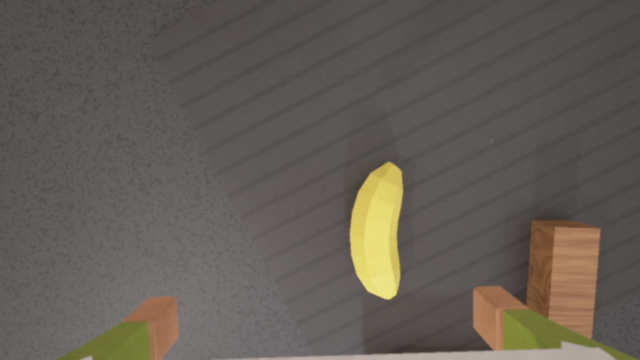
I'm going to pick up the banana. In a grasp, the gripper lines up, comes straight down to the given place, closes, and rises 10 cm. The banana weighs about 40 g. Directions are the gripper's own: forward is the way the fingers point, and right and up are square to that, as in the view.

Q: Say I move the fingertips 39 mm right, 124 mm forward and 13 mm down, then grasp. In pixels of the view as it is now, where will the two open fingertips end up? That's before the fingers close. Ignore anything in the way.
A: (308, 250) and (452, 245)

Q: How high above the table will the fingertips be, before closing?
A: 8 mm

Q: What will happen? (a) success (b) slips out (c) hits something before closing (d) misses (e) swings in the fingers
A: a
